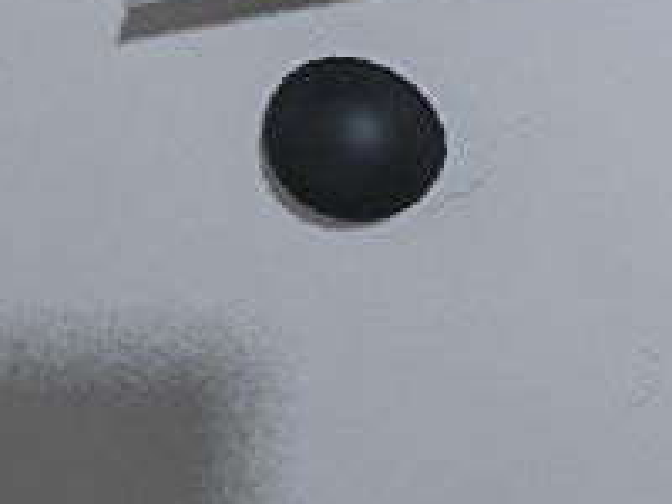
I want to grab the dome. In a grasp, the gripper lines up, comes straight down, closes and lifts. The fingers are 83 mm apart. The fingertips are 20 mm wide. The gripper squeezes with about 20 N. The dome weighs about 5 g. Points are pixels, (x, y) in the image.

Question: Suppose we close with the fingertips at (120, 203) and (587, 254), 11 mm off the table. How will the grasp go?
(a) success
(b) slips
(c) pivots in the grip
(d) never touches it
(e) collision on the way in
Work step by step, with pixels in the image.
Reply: Way in: clear.
The fingers overlap it by 5 mm from their tips.
They meet a corner or a slope.
That's too steep for friction to hold.
Answer: b
